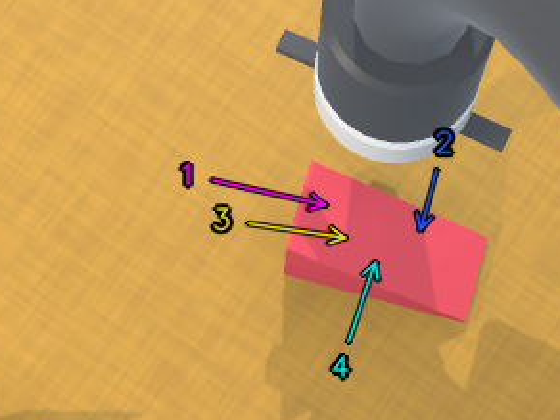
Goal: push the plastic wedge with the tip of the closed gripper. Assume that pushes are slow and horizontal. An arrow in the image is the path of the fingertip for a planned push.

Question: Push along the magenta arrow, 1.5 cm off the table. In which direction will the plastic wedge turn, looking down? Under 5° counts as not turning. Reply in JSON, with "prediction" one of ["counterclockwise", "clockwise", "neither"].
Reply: {"prediction": "clockwise"}
